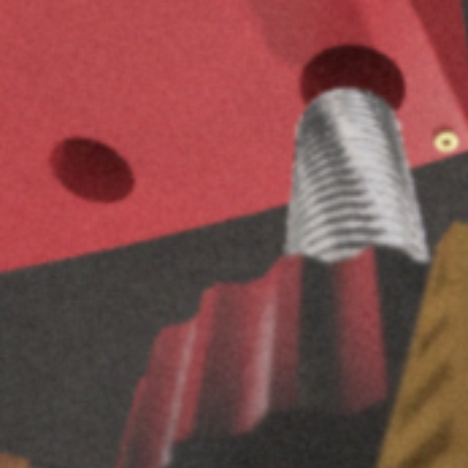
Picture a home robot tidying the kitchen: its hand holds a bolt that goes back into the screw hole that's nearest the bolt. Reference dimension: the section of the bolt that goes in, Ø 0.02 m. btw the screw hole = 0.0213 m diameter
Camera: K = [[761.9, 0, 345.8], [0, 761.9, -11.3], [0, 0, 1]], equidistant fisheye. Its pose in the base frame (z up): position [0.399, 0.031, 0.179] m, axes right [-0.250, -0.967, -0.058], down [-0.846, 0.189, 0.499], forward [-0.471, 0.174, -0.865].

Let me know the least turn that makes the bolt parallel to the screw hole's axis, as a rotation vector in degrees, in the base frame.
[-8, -13, 0]
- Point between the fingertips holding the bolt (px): (378, 394)
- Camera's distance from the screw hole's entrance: 15.0 cm
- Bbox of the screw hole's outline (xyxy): [298, 44, 406, 129]

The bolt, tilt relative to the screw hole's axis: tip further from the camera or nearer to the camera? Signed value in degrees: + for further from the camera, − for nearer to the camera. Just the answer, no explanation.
15
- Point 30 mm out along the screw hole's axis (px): (342, 197)
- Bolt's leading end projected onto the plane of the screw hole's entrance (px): (351, 96)
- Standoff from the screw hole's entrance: 11.4 mm

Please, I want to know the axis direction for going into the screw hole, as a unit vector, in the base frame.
[0.00, 0.00, -1.00]
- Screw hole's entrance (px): (352, 88)

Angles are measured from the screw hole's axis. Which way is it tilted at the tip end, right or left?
left
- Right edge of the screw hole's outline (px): (405, 93)
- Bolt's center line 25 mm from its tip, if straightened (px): (339, 234)

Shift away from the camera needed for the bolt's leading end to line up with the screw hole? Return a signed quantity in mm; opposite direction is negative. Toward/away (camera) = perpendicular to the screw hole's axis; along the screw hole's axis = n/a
-1.9

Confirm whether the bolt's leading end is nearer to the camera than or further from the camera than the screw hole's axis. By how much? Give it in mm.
1.9 mm further
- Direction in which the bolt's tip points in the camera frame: [-0.03, -0.26, 0.97]

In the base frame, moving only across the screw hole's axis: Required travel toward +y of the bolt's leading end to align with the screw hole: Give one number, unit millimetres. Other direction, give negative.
-0.7
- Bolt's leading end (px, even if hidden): (348, 134)
